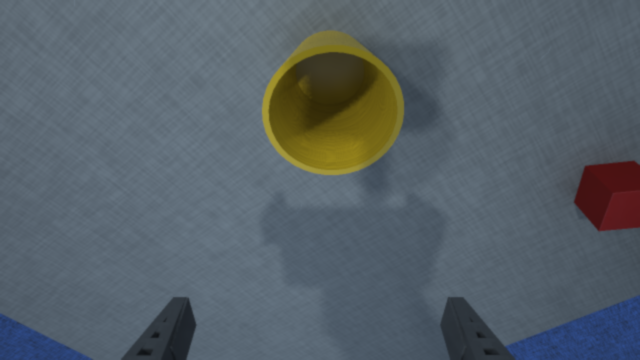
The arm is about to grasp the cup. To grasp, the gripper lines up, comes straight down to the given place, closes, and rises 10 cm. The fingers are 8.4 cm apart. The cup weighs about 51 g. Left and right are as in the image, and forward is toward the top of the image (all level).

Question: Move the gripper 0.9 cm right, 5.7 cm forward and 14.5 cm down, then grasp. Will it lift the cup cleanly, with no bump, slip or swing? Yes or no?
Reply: No

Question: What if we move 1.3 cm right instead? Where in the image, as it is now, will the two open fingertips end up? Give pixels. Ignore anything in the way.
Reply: (231, 311) and (481, 311)

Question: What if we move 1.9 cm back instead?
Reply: (202, 344) and (434, 344)

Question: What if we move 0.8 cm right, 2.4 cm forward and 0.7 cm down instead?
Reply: (209, 245) and (476, 245)

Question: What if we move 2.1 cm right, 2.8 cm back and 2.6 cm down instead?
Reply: (269, 301) and (465, 301)
